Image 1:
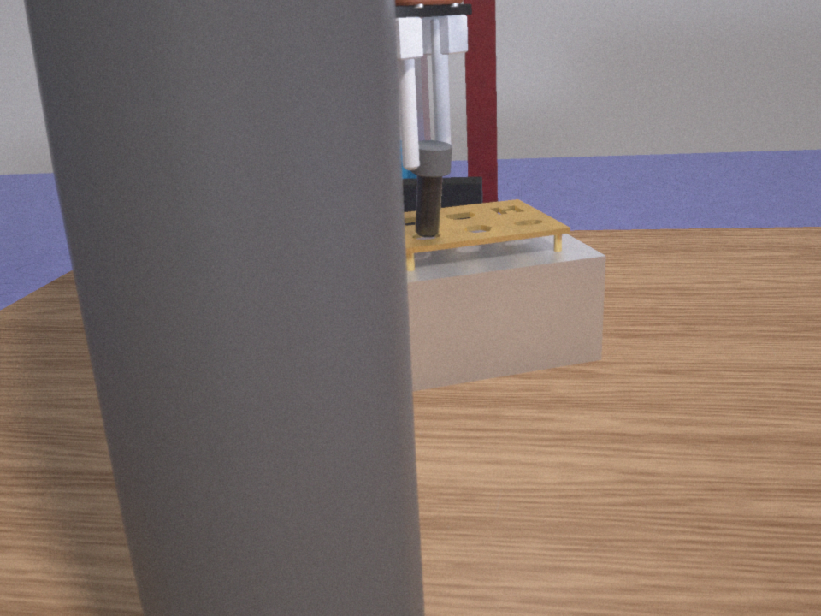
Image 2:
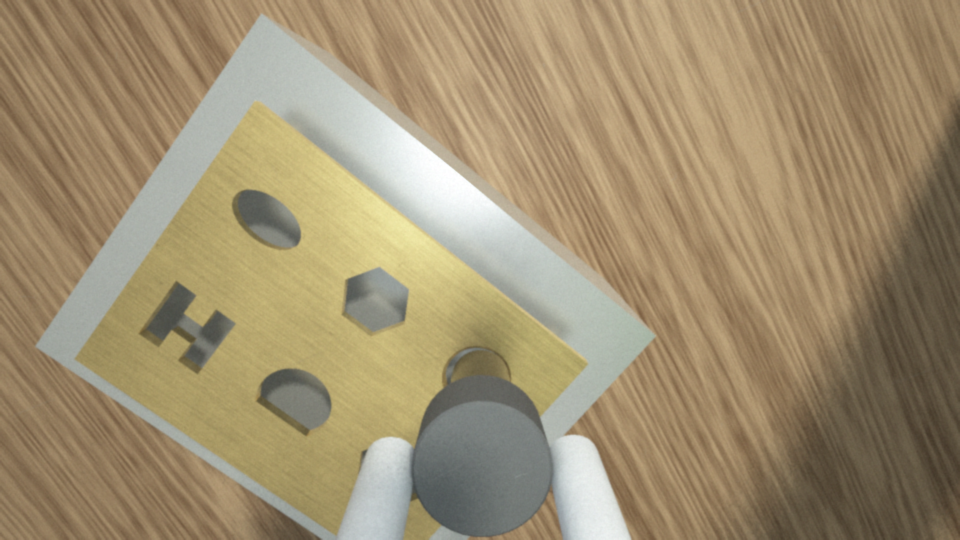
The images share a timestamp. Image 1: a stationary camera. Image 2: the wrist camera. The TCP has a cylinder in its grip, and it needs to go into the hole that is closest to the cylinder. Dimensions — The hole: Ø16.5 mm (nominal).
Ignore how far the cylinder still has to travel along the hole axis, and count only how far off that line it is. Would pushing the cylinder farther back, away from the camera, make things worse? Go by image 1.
No
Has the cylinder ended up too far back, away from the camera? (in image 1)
No
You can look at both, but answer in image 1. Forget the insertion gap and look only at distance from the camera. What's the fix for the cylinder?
Move it away from the camera.
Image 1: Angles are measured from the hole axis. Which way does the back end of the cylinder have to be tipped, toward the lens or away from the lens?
Away from the lens
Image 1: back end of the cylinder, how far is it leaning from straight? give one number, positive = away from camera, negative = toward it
-4.4°
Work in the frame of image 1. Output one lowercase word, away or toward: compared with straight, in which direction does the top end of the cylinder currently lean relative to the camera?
toward
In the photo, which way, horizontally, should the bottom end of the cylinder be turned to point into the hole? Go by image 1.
Right
